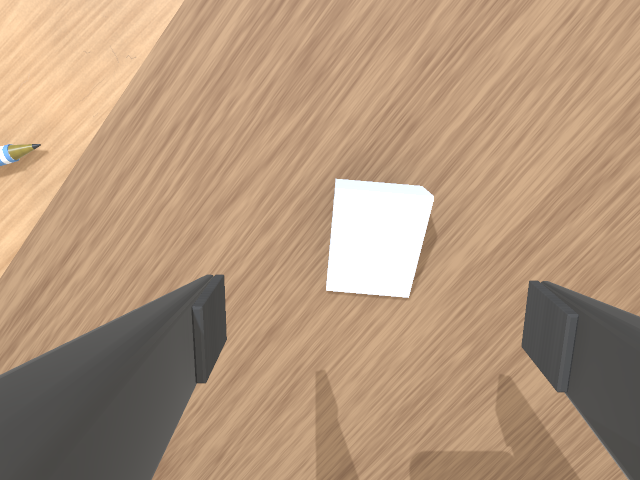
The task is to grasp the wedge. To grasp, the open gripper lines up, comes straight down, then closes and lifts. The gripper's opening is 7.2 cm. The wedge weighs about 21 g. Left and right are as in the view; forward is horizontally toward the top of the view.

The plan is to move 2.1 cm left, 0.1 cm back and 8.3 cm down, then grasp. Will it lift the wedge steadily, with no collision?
No

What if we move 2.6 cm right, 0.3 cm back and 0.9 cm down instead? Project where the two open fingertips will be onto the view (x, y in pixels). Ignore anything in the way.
[332, 307] and [611, 313]

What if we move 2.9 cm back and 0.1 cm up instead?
[230, 416] and [514, 424]

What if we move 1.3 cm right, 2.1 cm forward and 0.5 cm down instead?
[281, 219] and [583, 224]
